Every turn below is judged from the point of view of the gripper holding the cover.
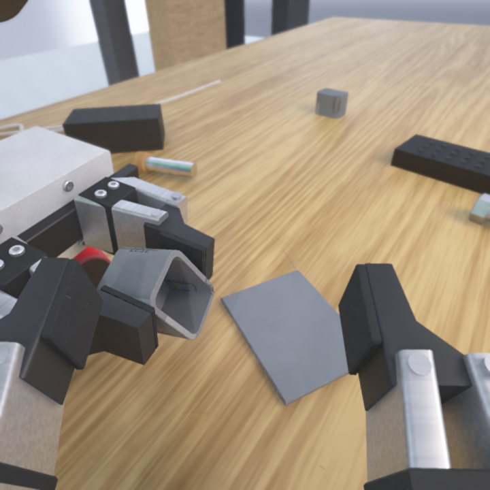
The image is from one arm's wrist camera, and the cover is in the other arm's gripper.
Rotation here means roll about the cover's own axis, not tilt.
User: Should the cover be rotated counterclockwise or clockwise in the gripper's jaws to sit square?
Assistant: Counterclockwise
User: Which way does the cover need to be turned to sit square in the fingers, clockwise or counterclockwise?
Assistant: Counterclockwise
